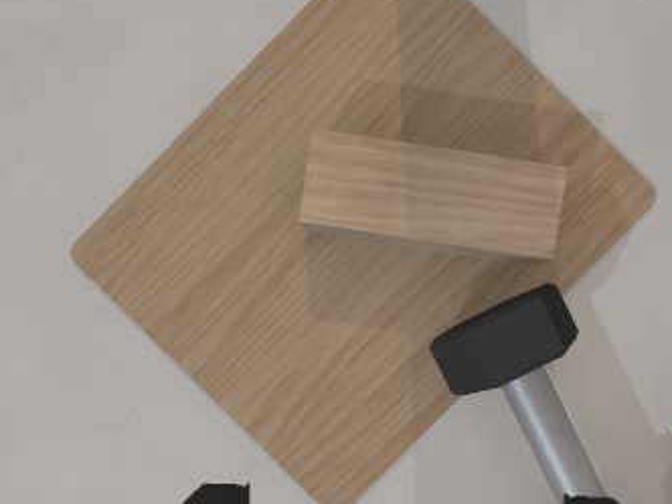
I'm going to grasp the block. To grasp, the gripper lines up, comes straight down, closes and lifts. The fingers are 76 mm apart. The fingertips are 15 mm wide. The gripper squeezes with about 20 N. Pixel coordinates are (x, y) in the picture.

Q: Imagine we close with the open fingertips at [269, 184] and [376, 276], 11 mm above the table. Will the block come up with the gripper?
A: No.
